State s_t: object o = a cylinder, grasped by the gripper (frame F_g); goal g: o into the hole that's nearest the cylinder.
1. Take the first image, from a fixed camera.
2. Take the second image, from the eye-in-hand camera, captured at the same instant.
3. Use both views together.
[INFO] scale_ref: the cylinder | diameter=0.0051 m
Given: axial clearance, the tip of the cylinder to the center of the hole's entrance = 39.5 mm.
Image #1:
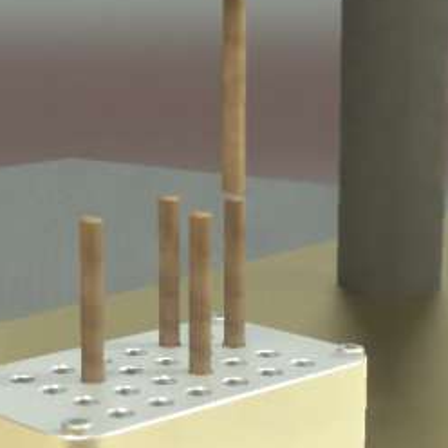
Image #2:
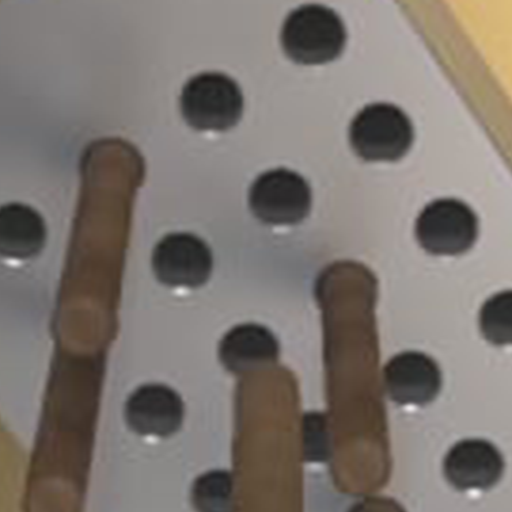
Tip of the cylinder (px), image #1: (233, 192)
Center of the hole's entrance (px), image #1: (234, 362)
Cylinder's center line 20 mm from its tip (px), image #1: (233, 104)
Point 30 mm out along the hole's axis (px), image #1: (235, 234)
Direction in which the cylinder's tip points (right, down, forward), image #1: [0.01, 0.98, 0.20]
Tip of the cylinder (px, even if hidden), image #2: (267, 387)
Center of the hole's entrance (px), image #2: (280, 199)
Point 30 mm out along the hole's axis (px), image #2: (281, 332)
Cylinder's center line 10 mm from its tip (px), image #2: (266, 447)
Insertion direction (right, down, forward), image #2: [0.01, -0.40, 0.92]
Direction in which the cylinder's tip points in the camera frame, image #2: [0.01, -0.40, 0.92]
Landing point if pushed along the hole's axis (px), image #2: (267, 202)
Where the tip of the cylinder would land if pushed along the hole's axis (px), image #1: (232, 361)
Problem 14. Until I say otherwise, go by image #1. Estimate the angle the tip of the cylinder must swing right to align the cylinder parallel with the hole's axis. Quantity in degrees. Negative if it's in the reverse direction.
0
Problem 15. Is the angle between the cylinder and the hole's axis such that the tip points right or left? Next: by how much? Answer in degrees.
0°
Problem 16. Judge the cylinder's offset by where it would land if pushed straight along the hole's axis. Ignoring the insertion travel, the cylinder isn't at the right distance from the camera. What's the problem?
It's too far from the camera.
